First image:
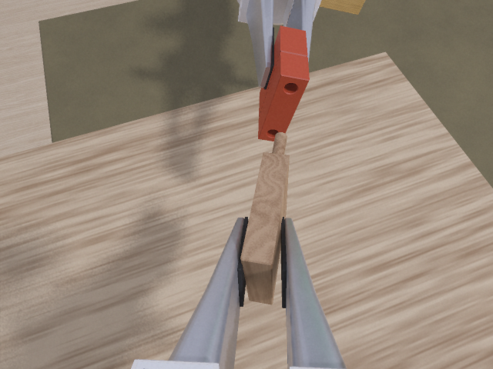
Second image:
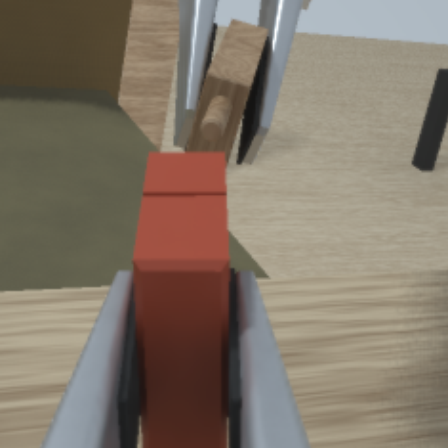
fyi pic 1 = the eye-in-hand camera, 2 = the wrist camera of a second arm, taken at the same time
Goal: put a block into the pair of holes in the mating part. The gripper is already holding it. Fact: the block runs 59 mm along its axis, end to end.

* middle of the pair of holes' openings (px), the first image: (281, 113)
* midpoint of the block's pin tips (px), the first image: (280, 159)
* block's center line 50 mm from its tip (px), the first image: (262, 263)
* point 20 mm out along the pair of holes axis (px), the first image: (281, 144)
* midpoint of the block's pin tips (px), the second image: (192, 197)
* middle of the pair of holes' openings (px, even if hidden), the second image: (188, 263)
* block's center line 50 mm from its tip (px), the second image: (223, 111)
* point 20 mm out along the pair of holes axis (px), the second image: (190, 211)
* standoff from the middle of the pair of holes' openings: 28 mm
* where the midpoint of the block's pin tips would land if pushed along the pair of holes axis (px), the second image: (189, 267)
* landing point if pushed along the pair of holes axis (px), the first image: (280, 114)
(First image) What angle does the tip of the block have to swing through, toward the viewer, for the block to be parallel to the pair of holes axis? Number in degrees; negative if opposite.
2
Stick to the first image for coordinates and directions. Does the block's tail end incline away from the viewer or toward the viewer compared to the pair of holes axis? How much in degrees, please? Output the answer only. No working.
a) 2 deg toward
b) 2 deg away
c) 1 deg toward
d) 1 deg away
a
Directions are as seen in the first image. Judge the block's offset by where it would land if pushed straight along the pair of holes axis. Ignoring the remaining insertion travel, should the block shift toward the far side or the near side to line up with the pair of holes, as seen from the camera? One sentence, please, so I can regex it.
It should shift toward the near side.
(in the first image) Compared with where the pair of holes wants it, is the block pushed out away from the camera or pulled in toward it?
Pushed out
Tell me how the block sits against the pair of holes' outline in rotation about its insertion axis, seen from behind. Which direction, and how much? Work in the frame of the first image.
Counterclockwise, 15 degrees
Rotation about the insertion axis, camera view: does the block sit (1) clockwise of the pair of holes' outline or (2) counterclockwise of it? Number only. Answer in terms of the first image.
2
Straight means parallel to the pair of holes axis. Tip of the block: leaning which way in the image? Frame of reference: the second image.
Left
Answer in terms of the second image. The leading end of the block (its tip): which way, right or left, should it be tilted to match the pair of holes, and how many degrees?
Right, 9°
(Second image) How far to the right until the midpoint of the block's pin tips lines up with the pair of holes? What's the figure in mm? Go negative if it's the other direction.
0
